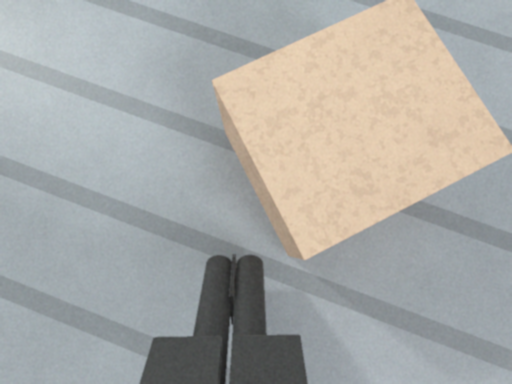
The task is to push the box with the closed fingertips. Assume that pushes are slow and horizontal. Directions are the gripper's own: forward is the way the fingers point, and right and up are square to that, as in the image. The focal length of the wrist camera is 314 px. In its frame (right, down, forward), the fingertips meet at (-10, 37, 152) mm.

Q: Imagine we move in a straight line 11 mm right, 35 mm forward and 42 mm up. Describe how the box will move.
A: It slides, and turns clockwise by about 10° (seen from above).

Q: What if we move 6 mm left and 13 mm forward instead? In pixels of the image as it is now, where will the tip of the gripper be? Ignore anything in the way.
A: (224, 250)

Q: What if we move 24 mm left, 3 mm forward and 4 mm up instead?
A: (184, 258)

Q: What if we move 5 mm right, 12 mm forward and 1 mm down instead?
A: (246, 252)

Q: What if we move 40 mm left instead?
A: (152, 269)

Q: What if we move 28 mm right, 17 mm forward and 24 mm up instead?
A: (290, 207)
